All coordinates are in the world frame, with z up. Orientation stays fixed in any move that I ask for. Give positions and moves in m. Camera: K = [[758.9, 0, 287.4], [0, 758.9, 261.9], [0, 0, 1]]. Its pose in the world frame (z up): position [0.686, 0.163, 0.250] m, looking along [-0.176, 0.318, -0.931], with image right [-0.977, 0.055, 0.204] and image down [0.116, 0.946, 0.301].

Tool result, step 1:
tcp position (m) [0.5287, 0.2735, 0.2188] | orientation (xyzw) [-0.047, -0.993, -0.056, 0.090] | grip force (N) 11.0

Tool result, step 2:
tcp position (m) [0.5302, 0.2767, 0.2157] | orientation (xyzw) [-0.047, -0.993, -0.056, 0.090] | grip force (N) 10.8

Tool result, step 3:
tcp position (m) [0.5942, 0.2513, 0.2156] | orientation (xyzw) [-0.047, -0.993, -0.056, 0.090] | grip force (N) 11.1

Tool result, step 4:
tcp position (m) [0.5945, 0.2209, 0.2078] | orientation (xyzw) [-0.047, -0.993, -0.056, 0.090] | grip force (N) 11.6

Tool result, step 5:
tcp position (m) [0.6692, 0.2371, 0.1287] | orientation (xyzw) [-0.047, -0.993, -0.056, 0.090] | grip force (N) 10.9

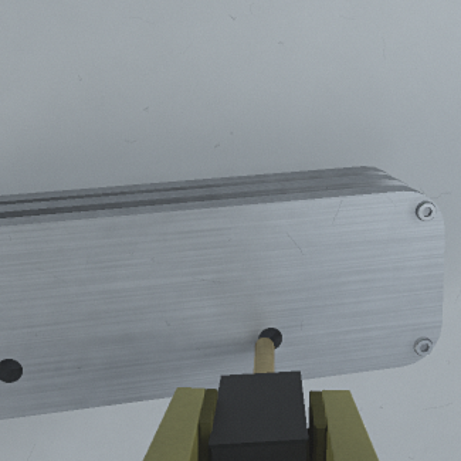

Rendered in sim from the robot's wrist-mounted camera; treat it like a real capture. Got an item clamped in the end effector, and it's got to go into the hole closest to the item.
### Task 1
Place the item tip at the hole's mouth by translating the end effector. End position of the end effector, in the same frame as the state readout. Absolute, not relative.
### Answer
[0.6672, 0.2365, 0.1262]
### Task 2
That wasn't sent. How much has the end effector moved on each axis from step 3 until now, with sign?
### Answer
[0.0750, -0.0142, -0.0869]
